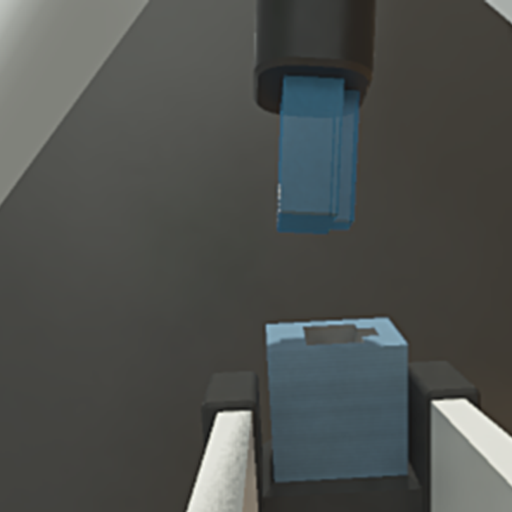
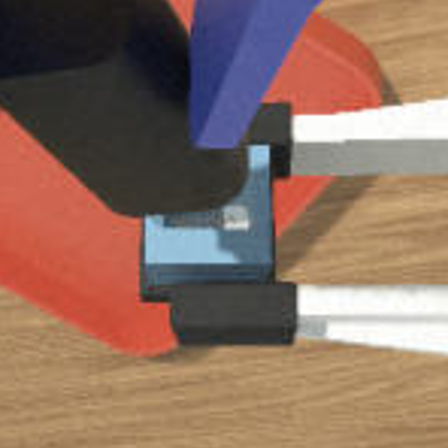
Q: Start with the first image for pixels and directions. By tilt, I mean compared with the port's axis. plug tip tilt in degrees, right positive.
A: -4

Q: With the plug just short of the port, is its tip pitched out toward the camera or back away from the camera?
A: Out toward the camera

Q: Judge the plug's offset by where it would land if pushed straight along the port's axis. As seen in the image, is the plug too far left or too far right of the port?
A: Too far left

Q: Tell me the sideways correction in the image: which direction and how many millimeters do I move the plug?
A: Right, 2.7 mm
